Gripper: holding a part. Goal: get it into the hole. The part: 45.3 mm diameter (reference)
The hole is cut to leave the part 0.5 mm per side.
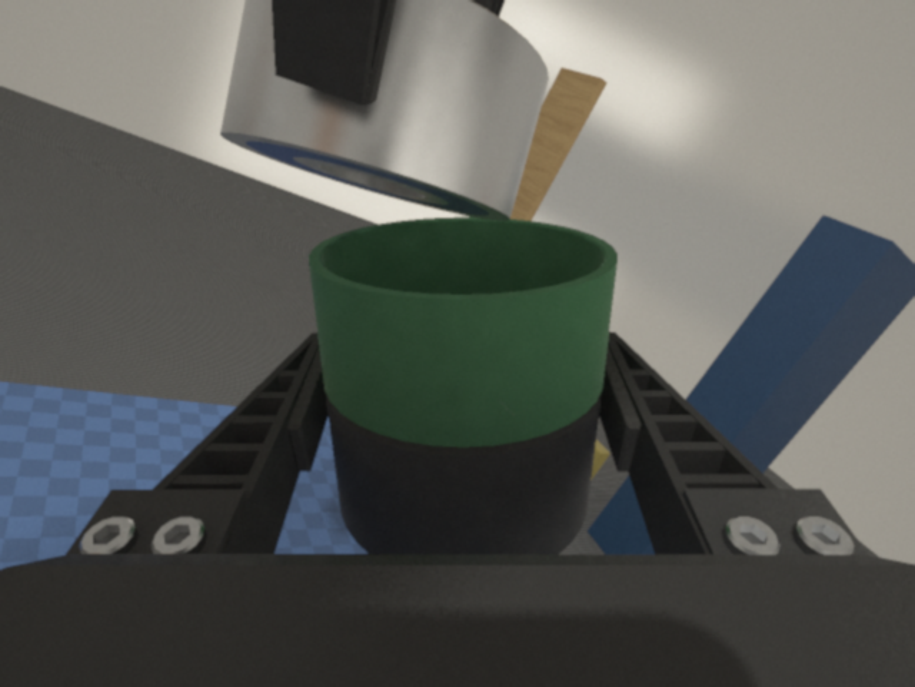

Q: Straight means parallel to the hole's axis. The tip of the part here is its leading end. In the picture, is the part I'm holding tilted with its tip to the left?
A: Yes
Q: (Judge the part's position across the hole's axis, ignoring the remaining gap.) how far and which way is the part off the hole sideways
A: 14.2 mm left
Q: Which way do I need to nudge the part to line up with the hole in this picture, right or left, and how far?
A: Right, 14.2 mm
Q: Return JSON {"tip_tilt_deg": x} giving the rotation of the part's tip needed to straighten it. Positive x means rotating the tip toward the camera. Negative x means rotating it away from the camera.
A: {"tip_tilt_deg": -14}
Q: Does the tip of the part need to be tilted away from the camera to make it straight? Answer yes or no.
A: yes
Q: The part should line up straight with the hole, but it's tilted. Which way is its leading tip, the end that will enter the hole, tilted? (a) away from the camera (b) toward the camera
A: b
